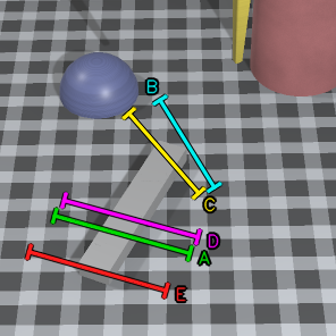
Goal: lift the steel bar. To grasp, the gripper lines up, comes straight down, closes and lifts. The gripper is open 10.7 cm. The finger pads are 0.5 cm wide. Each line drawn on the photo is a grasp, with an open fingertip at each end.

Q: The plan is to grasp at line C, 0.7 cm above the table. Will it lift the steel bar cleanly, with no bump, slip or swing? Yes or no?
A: No
